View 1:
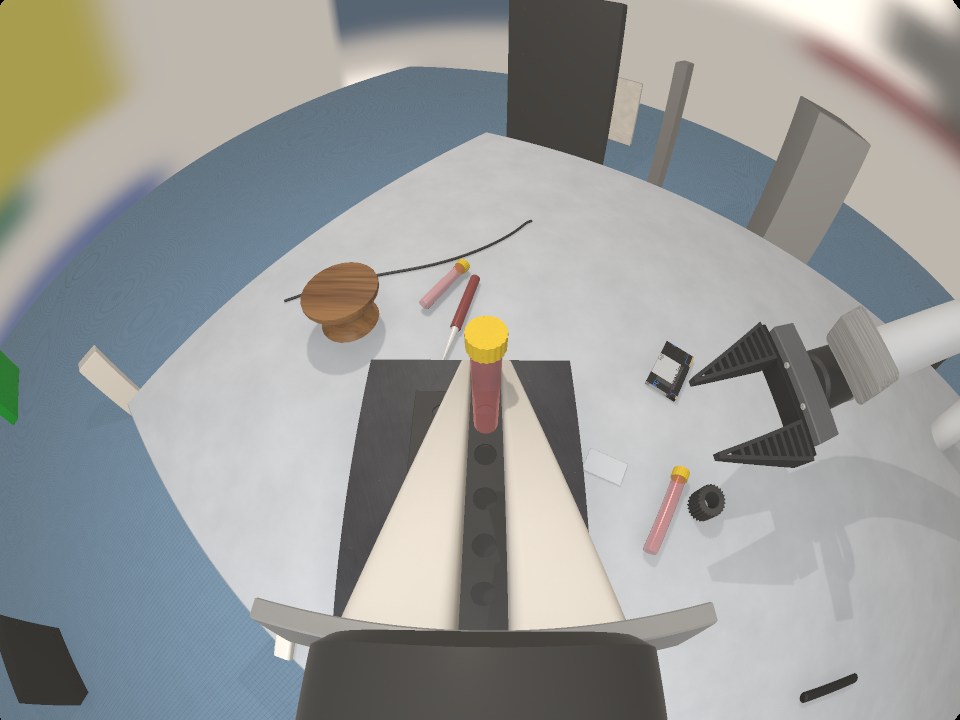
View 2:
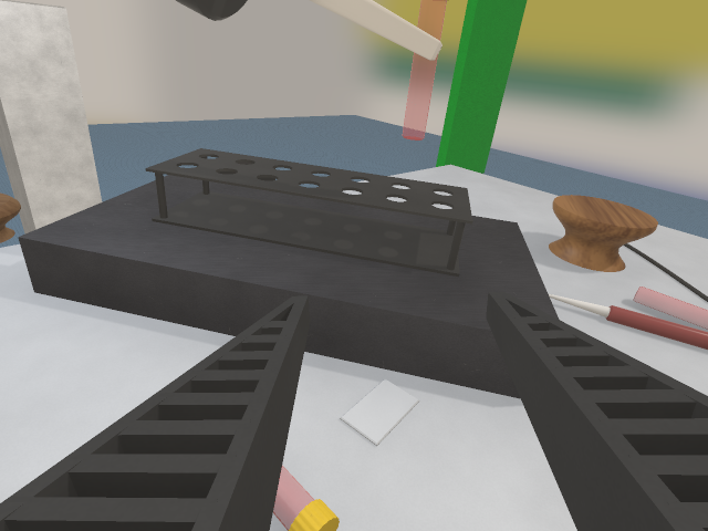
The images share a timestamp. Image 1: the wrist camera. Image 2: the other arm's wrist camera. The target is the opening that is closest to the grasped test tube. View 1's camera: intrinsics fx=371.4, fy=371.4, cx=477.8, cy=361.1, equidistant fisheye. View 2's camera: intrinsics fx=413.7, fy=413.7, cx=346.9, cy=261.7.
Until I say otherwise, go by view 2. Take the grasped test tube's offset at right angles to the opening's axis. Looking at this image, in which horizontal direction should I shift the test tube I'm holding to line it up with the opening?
To the left.
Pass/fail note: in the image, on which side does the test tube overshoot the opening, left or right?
Right
